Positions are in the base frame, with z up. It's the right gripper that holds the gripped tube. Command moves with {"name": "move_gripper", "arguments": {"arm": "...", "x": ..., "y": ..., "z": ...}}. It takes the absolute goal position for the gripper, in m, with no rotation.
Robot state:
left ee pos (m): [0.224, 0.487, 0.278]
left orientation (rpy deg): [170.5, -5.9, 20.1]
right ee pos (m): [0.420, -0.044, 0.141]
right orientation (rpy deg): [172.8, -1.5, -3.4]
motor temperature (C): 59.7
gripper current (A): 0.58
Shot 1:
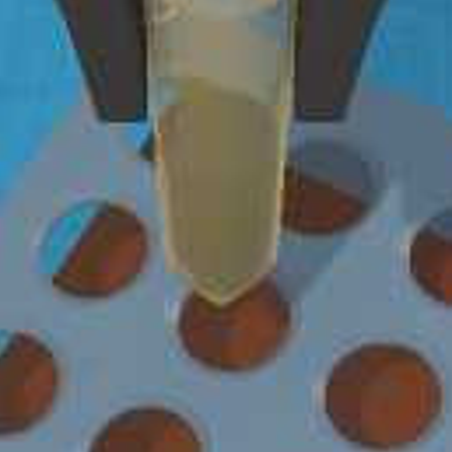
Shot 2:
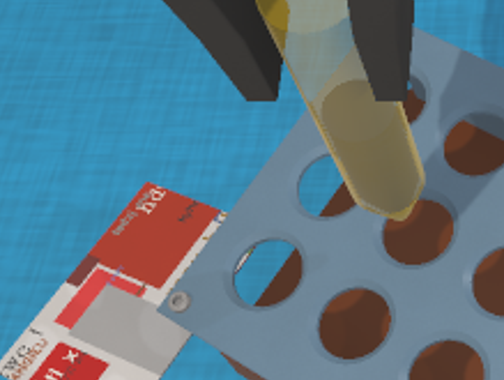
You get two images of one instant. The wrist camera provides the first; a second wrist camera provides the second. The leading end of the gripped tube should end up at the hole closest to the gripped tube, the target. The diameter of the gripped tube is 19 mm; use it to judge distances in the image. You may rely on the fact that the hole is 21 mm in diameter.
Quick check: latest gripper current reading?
0.58 A
